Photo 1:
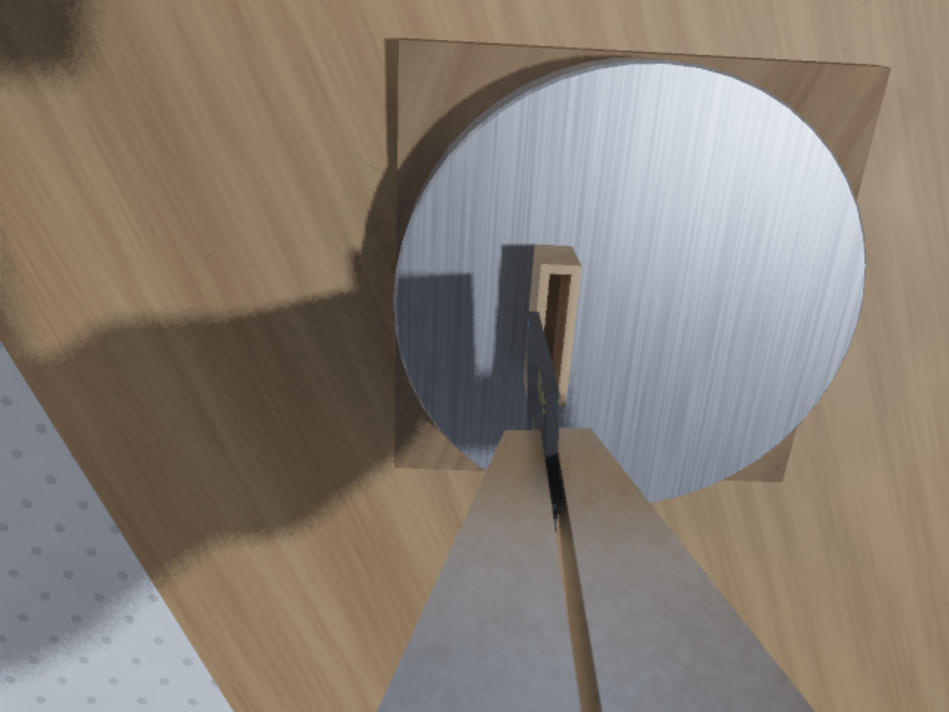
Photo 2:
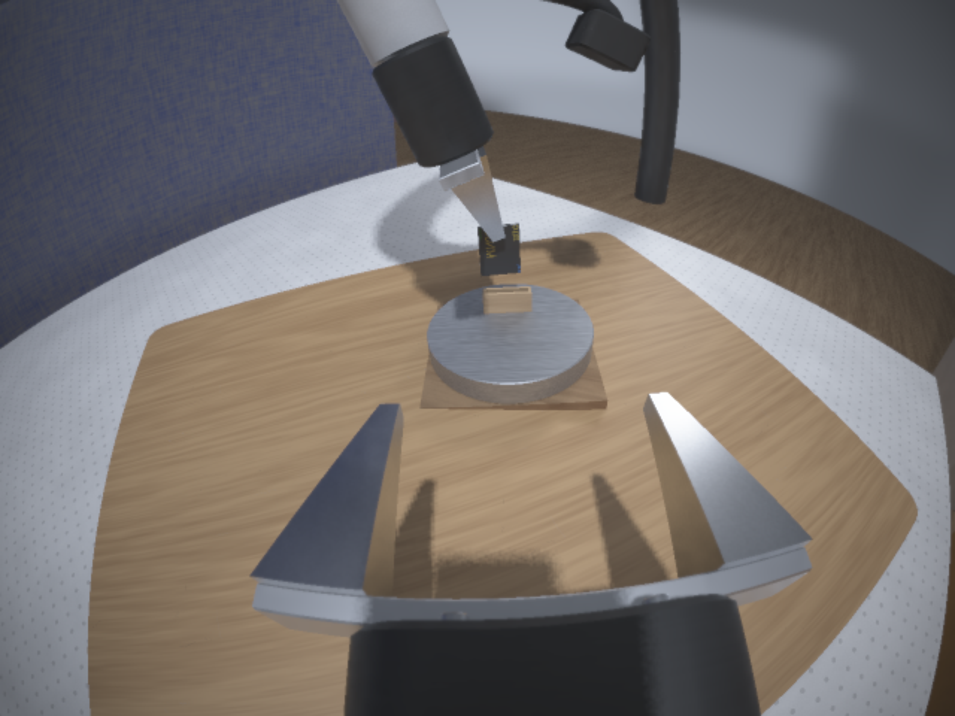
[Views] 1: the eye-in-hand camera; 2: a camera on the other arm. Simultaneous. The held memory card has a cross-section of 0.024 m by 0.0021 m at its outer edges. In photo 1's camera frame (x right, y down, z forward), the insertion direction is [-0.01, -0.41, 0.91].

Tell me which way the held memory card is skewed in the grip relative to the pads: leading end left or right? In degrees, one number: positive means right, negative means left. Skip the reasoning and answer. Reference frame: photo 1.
0
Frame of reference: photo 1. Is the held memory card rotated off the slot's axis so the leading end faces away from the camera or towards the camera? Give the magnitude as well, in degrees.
0 degrees
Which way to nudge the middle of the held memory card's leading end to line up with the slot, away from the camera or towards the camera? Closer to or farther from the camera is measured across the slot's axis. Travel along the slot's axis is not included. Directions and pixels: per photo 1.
Towards
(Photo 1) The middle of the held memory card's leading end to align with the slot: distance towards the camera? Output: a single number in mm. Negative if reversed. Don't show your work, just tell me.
1.6
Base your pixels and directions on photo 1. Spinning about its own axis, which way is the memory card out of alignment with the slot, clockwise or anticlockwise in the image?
It's out anticlockwise.
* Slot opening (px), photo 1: x=553, y=338
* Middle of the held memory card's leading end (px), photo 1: x=532, y=372
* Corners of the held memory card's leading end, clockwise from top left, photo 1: x=526, y=311, x=538, y=310, x=538, y=428, x=527, y=429
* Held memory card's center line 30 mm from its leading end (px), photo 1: x=549, y=459
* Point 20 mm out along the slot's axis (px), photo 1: x=566, y=383
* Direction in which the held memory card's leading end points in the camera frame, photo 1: [-0.01, -0.41, 0.91]
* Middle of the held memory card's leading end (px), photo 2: x=500, y=273
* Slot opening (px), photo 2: x=506, y=290
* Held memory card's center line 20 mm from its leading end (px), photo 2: x=499, y=244
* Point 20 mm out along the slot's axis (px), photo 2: x=505, y=261
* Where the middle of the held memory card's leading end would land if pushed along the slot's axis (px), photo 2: x=501, y=286
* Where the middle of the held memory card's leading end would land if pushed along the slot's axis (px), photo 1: x=528, y=352
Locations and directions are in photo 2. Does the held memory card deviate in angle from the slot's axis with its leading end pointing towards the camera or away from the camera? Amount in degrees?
0 degrees
